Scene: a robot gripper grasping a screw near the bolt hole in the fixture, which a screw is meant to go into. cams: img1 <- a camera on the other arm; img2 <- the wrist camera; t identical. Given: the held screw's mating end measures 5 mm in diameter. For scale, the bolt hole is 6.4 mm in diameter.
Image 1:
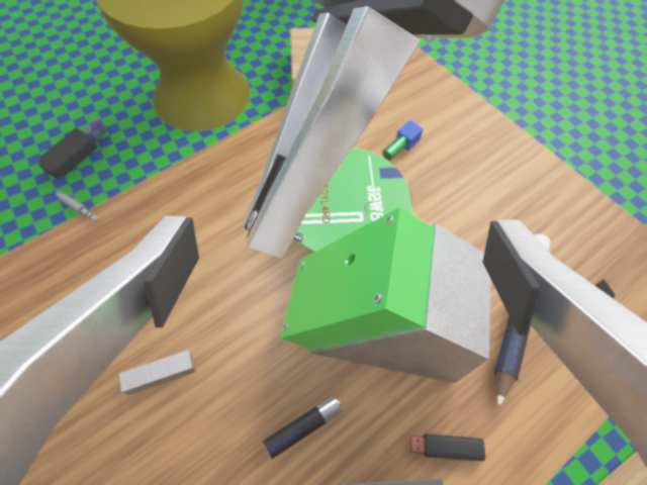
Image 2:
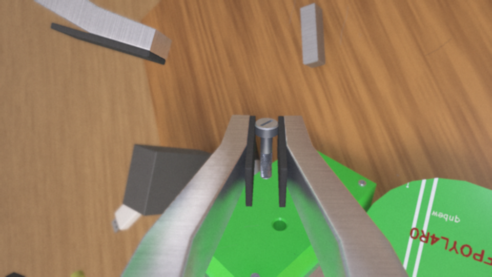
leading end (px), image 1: (301, 239)
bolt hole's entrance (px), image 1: (350, 259)
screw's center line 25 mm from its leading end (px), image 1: (251, 220)
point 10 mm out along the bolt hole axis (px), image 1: (334, 251)
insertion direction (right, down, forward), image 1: [0.81, 0.42, 0.42]
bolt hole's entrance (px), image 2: (279, 224)
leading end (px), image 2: (266, 175)
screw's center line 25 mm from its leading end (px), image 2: (266, 123)
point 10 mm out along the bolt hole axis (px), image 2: (280, 210)
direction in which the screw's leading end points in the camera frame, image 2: [0.01, 0.87, 0.50]
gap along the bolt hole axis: 3.1 cm
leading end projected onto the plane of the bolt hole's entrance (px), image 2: (265, 224)
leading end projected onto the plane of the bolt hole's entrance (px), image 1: (354, 265)
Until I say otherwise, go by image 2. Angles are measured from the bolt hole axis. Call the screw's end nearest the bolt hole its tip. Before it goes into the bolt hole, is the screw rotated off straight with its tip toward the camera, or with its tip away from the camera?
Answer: It's rotated with its tip toward the camera.
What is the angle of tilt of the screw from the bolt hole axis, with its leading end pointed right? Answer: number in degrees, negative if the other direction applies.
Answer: 0
